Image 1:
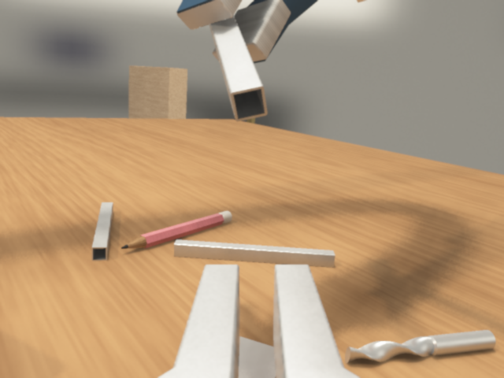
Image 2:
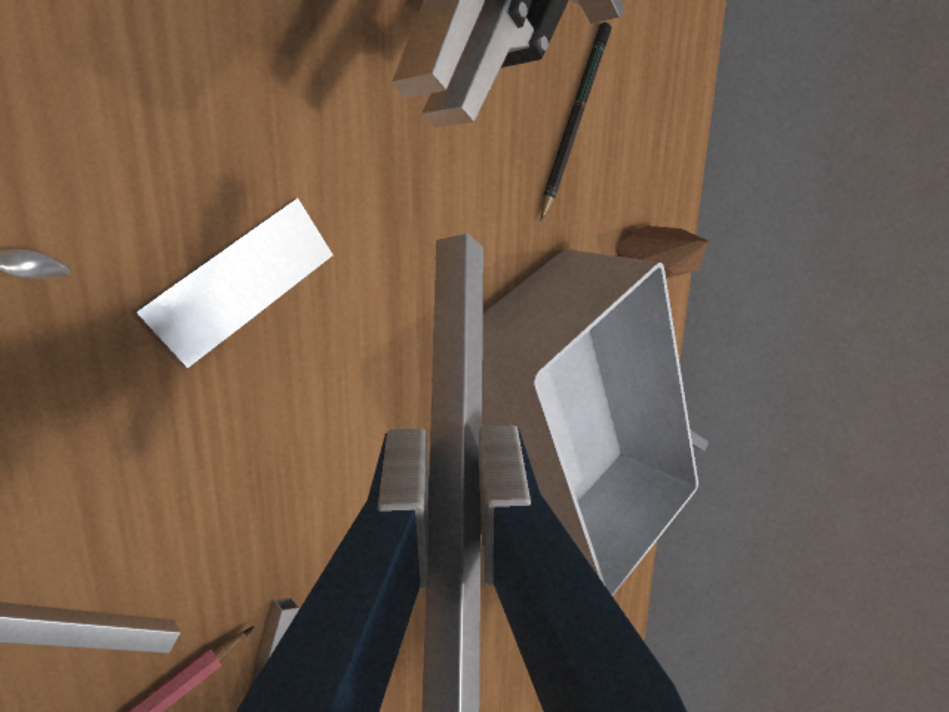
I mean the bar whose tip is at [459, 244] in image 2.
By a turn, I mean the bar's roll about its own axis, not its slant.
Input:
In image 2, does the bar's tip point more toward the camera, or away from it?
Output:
away
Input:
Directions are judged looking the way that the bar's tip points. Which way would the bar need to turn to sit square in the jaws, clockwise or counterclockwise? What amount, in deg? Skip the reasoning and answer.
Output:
29 degrees clockwise
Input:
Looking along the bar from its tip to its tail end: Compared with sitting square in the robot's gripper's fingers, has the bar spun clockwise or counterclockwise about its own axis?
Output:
clockwise
